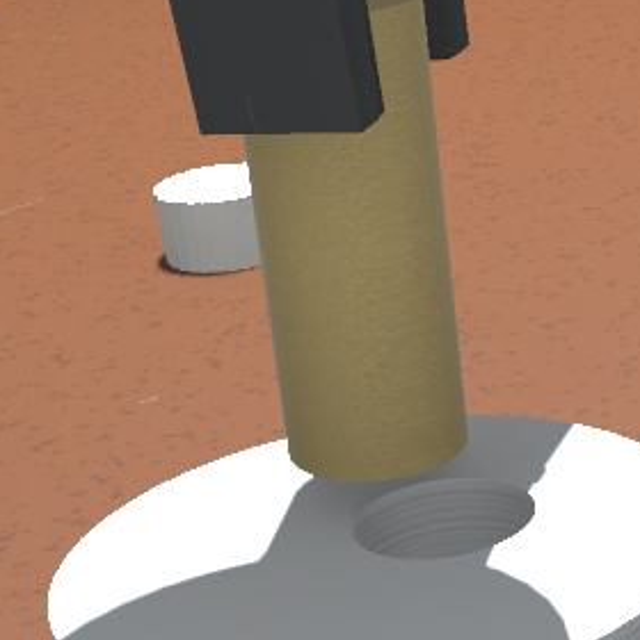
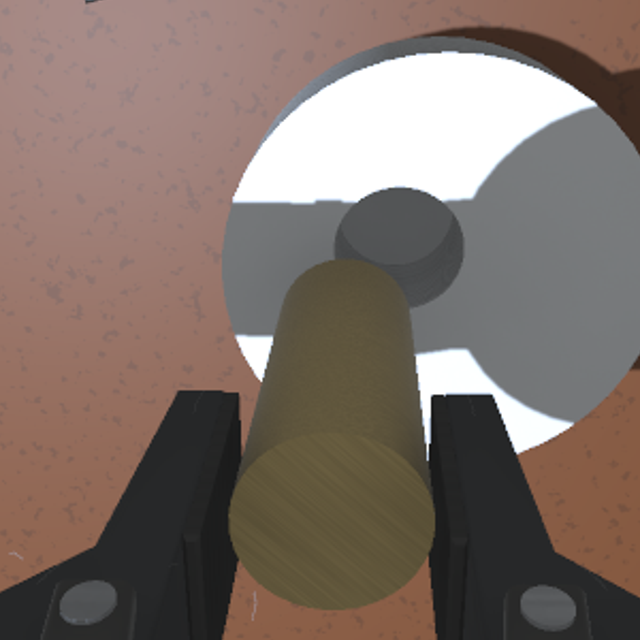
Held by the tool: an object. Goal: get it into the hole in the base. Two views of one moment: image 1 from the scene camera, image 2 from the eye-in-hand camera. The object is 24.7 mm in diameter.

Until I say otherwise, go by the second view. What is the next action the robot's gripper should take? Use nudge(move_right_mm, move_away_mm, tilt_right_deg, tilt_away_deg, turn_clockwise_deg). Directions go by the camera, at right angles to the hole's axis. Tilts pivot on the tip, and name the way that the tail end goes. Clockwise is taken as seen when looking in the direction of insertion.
nudge(10.4, -11.9, 0, 2, 0)
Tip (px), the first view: [379, 443]
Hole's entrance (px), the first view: [444, 517]
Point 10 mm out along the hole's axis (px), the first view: [433, 450]
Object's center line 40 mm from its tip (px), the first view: [345, 168]
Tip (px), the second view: [345, 320]
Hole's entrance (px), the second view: [399, 249]
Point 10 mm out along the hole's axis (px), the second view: [401, 268]
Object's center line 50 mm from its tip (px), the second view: [335, 464]
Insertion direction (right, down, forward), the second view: [0.01, -0.33, 0.94]
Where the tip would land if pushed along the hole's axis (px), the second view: [346, 307]
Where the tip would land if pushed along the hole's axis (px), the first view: [385, 483]

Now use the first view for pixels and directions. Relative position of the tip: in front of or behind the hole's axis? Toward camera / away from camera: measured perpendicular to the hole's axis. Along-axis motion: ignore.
Behind
